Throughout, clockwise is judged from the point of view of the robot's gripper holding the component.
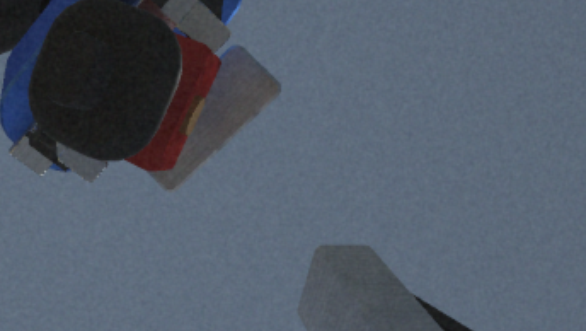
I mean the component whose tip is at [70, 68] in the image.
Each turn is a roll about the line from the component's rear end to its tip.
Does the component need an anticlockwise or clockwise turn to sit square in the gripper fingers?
Anticlockwise
